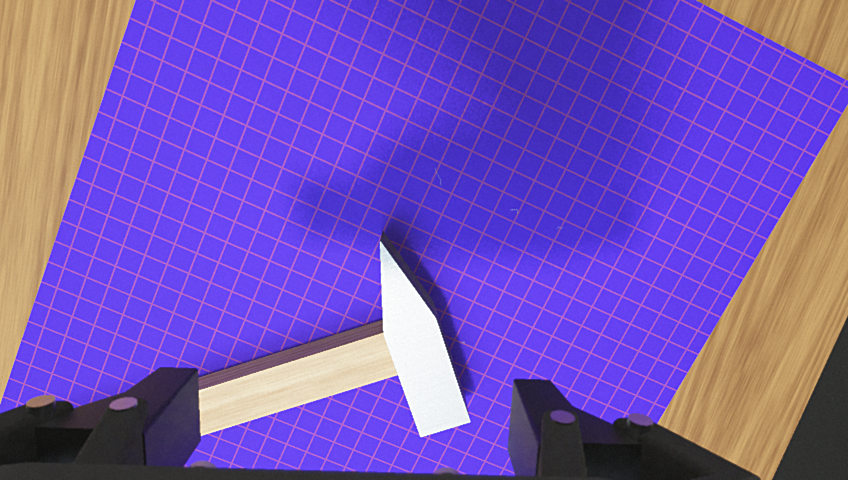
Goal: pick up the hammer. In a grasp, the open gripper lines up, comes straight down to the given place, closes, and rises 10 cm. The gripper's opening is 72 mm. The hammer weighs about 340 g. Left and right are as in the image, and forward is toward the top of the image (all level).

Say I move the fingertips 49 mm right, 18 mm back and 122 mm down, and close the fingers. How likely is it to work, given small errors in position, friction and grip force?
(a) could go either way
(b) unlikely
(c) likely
b

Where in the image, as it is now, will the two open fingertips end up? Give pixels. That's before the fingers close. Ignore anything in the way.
(411, 306) and (567, 312)

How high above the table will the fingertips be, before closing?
7 mm

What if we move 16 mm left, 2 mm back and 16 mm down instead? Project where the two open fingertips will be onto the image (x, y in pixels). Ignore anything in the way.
(160, 382) and (437, 390)

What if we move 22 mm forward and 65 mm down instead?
(266, 250) and (478, 258)
